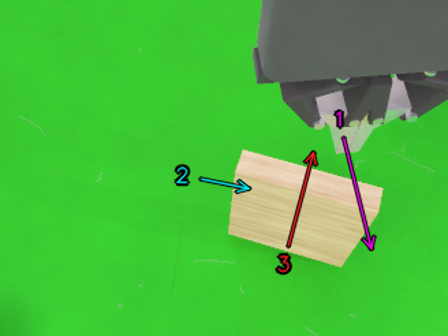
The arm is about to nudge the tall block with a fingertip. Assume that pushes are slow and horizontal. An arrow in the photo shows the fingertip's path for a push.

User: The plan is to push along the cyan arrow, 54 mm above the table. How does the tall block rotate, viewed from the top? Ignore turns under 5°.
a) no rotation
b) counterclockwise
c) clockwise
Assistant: a
